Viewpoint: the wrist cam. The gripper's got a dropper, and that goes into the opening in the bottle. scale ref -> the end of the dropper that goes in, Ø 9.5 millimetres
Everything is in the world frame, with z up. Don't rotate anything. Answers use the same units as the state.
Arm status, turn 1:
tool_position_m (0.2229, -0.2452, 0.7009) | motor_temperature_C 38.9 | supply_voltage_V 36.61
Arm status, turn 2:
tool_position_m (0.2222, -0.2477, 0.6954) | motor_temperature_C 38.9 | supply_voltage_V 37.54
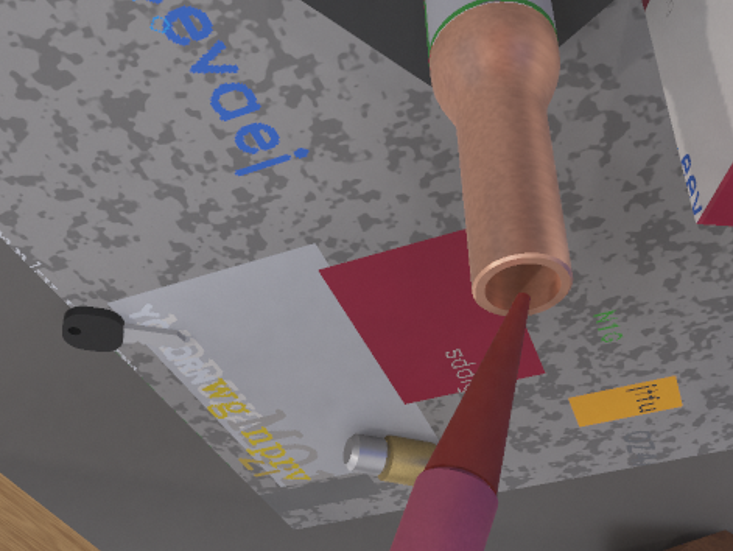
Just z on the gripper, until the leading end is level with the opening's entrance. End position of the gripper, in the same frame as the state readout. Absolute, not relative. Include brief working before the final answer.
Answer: Now at (0.2222, -0.2477, 0.6954)
Move by (0.0000, 0.0000, -0.0015)
x: 0.2222 + 0.0000 = 0.2222
y: -0.2477 + 0.0000 = -0.2477
z: 0.6954 - 0.0015 = 0.6939
=> (0.2222, -0.2477, 0.6939)

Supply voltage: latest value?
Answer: 37.54 V
